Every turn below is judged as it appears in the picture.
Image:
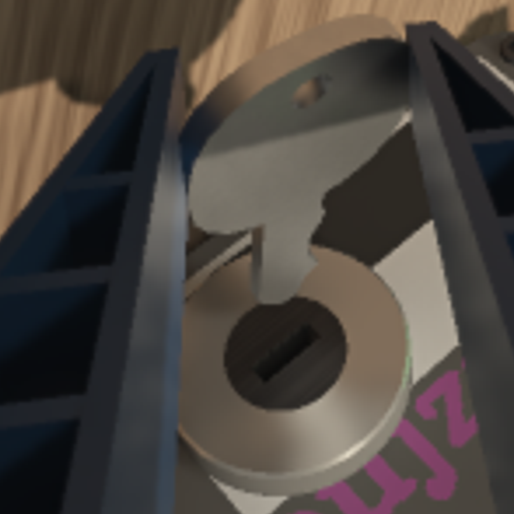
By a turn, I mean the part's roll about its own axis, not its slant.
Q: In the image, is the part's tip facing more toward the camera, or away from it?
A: Away
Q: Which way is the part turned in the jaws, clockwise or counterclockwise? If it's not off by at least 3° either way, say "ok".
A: Counterclockwise
